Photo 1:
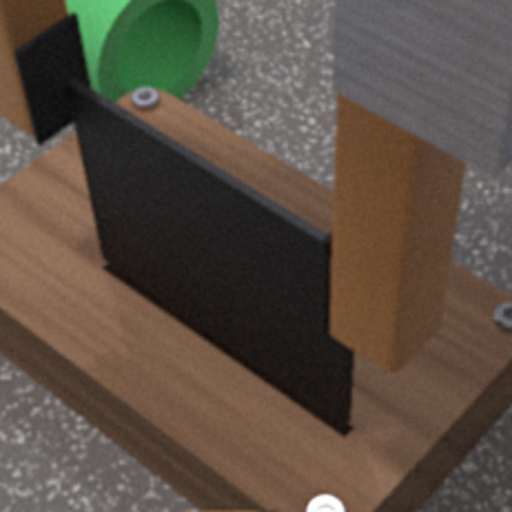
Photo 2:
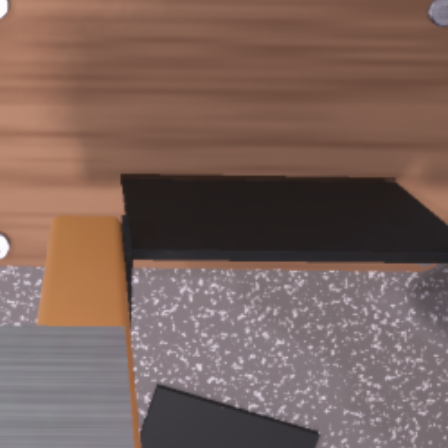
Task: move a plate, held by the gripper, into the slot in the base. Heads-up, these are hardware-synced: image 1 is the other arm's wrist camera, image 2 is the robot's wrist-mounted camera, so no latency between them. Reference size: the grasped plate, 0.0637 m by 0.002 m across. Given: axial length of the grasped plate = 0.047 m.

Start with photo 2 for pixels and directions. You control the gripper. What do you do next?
It's lined up and straight, so push it straight in.

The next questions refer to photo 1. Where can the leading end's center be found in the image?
(219,335)

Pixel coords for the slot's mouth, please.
(220,343)

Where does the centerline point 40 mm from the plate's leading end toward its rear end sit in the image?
(205,190)

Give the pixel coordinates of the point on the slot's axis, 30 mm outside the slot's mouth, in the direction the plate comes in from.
(210,240)

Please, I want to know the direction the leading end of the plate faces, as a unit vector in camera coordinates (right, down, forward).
[0.02, 0.61, 0.79]

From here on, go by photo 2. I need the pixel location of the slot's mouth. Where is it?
(257,181)

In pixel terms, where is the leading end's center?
(259,184)

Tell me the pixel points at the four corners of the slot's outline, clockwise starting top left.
(120,173), (395,177), (394,189), (120,185)

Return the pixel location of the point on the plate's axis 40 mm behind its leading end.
(298,244)

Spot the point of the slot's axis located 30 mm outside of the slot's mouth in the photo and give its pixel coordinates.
(283,223)

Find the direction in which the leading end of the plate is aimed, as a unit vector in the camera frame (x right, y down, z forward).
[0.00, -0.16, 0.99]

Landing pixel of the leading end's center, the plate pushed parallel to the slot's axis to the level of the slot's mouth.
(257,181)

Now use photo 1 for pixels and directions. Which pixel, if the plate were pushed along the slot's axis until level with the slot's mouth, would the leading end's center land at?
(220,343)
